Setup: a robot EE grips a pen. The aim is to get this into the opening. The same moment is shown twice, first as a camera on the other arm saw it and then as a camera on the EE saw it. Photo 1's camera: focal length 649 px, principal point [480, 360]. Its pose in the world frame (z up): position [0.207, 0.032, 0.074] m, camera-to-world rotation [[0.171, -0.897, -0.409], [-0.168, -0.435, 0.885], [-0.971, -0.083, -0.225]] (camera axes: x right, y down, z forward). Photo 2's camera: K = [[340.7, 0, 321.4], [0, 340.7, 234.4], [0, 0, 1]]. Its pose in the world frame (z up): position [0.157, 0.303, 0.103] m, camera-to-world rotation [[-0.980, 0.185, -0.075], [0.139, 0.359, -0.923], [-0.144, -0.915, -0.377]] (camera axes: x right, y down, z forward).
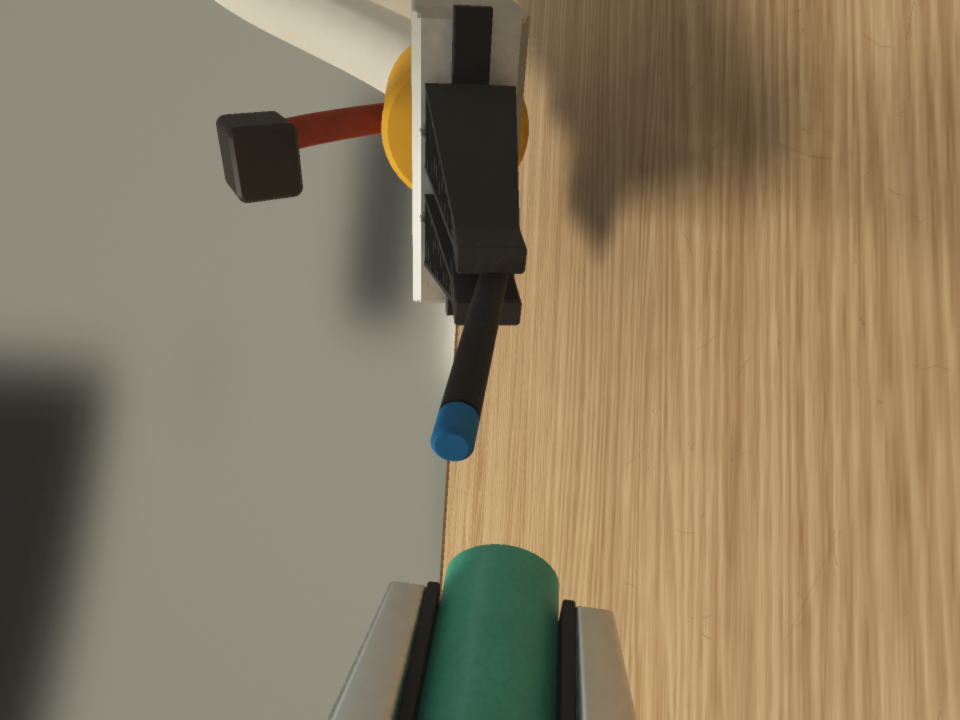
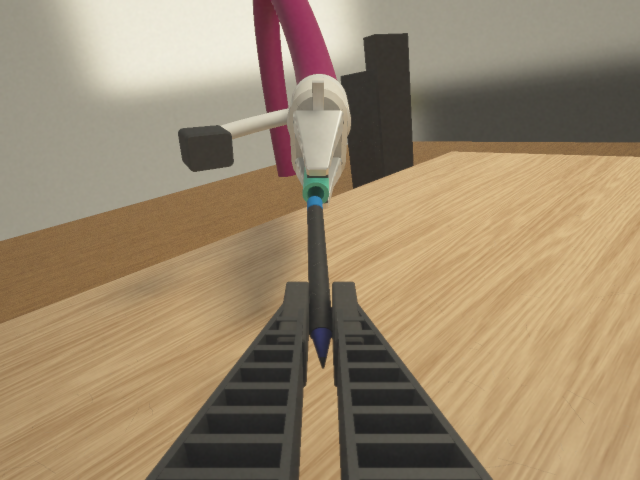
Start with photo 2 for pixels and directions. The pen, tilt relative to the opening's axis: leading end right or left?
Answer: left

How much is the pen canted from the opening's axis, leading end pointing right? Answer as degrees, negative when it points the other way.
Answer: -2.6

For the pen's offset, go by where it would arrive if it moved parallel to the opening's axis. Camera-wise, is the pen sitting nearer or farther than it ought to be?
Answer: nearer

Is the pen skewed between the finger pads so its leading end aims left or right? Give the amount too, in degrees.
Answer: left, 2.6°

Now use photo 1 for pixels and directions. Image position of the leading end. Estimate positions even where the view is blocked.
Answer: [451, 447]

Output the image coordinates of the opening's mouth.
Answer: [501, 583]

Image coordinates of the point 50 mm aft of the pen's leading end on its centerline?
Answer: [482, 320]

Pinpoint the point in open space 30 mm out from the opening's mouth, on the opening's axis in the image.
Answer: [516, 446]

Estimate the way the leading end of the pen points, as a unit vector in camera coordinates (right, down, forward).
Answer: [-0.12, 0.51, -0.85]

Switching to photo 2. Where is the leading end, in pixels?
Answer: [314, 201]

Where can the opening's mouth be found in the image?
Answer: [315, 194]

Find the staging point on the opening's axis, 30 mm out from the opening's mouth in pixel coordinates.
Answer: [315, 222]

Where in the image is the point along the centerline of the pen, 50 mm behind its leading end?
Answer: [317, 266]

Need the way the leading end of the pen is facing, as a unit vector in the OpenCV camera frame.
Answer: [-0.04, -0.61, 0.79]

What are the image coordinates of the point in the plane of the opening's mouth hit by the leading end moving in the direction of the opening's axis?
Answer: [315, 177]

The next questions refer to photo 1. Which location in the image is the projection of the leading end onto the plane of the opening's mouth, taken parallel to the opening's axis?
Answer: [422, 571]

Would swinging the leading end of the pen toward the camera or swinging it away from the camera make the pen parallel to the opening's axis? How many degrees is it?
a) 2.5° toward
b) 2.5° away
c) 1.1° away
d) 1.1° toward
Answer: b

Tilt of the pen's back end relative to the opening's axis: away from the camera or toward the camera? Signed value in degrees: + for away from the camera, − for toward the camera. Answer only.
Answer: 2.5

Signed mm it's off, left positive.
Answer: 12 mm

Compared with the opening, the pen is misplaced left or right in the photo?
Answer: Left
